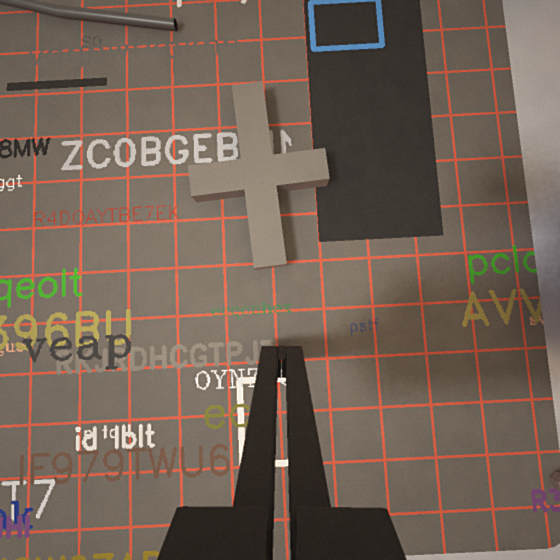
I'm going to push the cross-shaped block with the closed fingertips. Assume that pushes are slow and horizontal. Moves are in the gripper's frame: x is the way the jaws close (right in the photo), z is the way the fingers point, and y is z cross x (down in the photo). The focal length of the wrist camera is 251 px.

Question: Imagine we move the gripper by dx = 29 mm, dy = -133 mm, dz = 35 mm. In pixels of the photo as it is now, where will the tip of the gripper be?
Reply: (326, 134)

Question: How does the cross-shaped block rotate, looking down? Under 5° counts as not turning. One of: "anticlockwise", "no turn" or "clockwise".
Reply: anticlockwise
